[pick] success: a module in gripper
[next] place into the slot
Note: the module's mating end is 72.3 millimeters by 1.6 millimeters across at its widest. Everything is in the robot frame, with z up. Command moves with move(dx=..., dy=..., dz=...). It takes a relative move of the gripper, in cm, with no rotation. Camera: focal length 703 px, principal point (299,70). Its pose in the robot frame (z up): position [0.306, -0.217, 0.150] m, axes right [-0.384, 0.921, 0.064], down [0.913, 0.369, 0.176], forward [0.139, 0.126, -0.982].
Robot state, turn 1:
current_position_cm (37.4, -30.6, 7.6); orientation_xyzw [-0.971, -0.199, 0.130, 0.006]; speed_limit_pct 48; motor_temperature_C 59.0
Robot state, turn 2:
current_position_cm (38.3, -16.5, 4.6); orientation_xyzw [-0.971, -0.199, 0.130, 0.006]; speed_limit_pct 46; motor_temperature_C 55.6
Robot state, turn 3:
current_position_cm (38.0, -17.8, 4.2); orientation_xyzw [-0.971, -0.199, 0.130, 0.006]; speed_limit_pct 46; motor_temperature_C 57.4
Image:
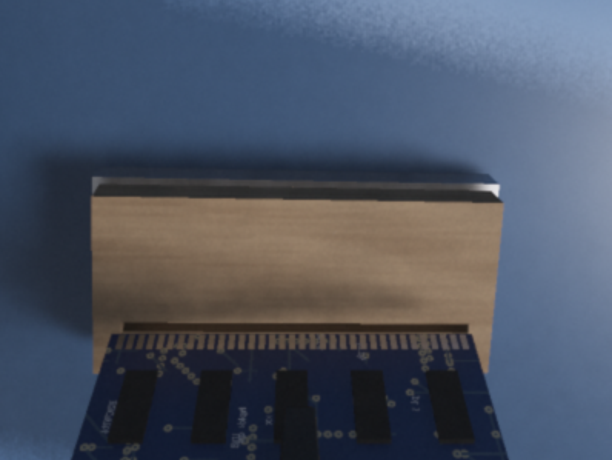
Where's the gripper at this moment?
(38.0, -17.8, 4.2)
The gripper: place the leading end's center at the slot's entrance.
move(dx=0.1, dy=0.2, dz=-0.6)
